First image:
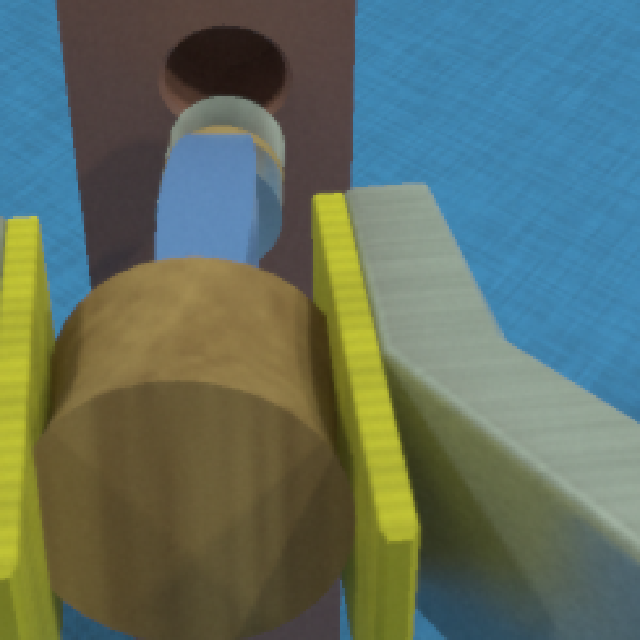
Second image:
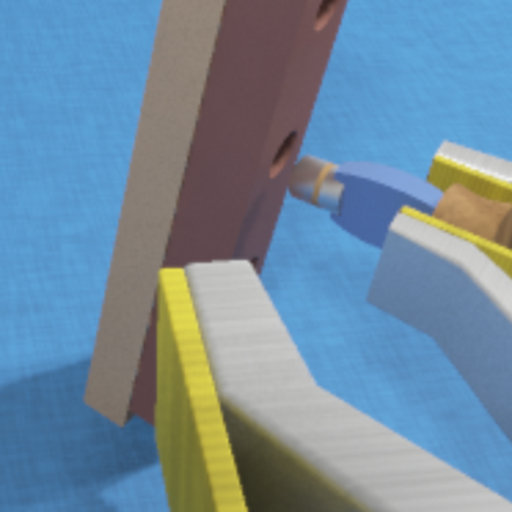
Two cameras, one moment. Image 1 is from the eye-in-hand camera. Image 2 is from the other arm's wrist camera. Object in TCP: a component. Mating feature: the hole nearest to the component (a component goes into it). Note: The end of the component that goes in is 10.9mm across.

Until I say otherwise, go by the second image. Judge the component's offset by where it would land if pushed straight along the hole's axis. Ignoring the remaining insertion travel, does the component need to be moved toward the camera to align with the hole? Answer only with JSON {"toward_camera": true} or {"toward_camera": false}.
{"toward_camera": true}

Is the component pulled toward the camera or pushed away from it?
pushed

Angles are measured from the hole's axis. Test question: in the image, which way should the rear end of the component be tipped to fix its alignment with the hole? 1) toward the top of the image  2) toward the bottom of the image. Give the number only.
2

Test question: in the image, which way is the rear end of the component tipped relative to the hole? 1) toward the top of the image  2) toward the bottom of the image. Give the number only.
1

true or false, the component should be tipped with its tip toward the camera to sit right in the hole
true

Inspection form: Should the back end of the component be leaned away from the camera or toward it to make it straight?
The back end should be leaned 11° away from the camera.

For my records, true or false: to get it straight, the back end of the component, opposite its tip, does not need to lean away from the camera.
False

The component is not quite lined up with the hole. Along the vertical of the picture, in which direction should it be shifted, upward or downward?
Upward
